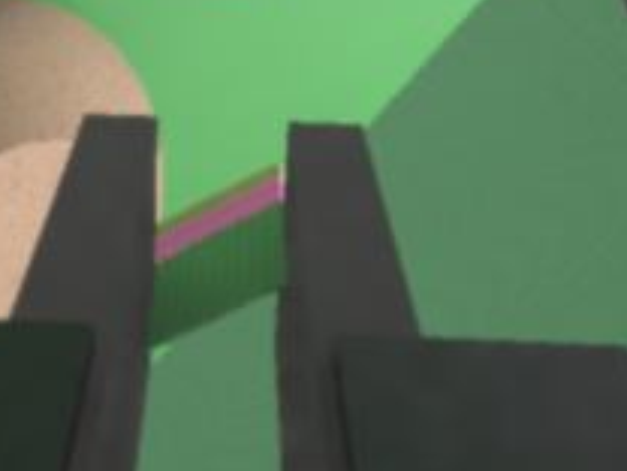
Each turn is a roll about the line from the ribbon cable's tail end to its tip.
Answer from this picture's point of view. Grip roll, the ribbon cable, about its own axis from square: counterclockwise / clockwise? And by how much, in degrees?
31 degrees counterclockwise

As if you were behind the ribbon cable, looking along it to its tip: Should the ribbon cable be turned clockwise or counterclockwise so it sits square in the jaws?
clockwise

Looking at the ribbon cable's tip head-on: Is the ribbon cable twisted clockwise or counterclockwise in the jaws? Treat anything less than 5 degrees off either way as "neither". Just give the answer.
clockwise
